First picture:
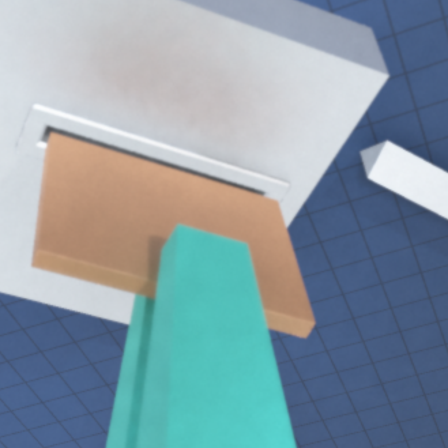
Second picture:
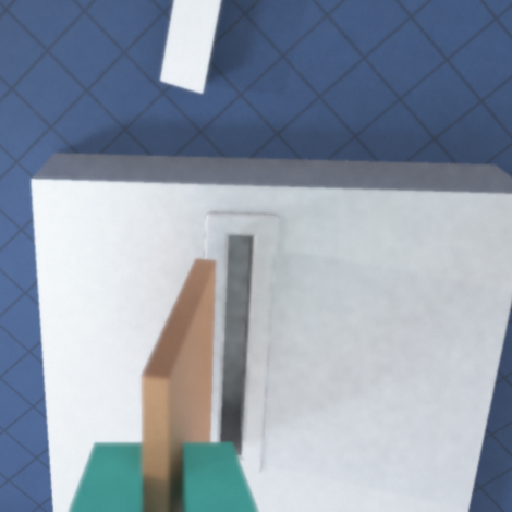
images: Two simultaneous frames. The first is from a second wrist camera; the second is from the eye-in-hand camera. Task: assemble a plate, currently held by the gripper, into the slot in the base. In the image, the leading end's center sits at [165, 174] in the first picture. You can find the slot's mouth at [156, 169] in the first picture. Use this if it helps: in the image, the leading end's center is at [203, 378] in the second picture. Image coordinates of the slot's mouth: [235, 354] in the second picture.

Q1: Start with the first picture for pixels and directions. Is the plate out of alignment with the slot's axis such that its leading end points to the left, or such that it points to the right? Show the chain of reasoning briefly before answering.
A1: Leading end at [165, 174]
10 mm back along its center line: [168, 202]
If it were straight, that would be at [165, 208]
The difference has a component of 2.9 px to the right
At about 5.3 px/mm, that's 2.9 / 5.3 = 0.5 mm
Its rear end leans asin(0.5 / 10) = 3° that way, so its leading end points to the left
Final answer: Left
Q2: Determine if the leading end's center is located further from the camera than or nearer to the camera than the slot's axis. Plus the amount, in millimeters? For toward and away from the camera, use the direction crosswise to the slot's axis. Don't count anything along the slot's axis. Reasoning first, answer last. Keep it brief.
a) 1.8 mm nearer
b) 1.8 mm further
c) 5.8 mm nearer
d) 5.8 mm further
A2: The first picture: leading end at [165, 174], slot at [156, 169]
The second picture: leading end at [203, 378], slot at [235, 354]
Let g be the gap along the axis, d the offset away from the first picture's camera, and s the offset to the right in the first picture
s ≈ 1.9 mm
In the first picture it looks 0.9 mm out along the axis: 0.65 g + 0.76 d - 0.01 s = 0.9
In the second picture it looks -6.1 mm across the axis (right is positive): 0.95 d - 0.31 s = -6.1
Solving: g = 8.2 mm, d = -5.8 mm
Final answer: c
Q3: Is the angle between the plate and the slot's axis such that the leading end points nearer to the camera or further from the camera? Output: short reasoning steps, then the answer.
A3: If it were straight, the plate would be seen about 41° from end-on
It's seen about 33° from end-on
Its rear end leans 41 - 33 = 8° nearer to the camera, so its leading end points further from the camera
Final answer: Further
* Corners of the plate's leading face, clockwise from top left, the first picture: [51, 131], [277, 199], [270, 213], [45, 146]
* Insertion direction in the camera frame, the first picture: [-0.02, -0.60, 0.80]
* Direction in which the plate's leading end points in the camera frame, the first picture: [-0.08, -0.49, 0.87]
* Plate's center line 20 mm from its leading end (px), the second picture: [180, 449]
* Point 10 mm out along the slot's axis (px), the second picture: [236, 384]
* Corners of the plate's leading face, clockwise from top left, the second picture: [195, 257], [216, 259], [209, 484], [191, 481]
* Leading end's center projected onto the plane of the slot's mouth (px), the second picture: [204, 354]
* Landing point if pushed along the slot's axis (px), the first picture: [165, 148]
